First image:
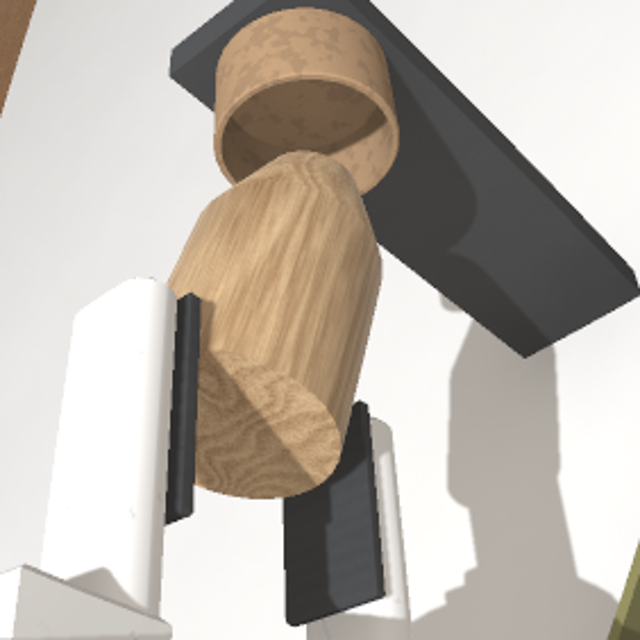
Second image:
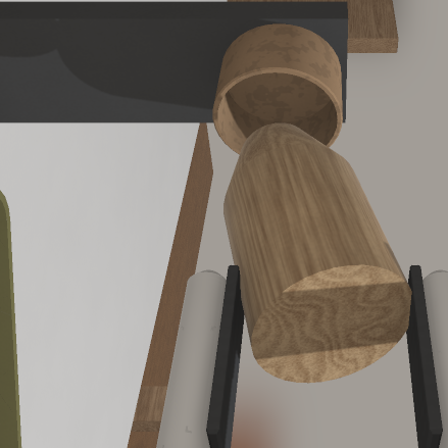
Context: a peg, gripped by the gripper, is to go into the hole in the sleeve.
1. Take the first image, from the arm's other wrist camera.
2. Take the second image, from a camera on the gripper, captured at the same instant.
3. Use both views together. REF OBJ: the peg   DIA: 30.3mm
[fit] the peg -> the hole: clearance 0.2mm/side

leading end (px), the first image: (309, 192)
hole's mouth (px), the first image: (306, 147)
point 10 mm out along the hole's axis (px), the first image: (309, 186)
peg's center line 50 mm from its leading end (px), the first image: (231, 414)
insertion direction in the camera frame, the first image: [0.00, -0.62, 0.79]
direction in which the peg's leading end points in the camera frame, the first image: [0.25, -0.50, 0.83]
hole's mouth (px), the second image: (277, 120)
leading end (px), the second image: (275, 151)
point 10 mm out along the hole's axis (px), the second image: (275, 147)
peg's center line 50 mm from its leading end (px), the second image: (330, 314)
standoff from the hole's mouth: 11.5 mm
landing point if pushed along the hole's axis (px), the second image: (277, 120)
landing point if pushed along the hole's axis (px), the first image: (306, 146)

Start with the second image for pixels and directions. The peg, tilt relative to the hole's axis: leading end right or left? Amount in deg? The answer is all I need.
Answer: left, 14 degrees

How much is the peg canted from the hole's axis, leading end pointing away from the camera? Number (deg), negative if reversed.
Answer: 8

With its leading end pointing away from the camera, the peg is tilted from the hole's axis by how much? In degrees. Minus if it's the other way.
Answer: 8
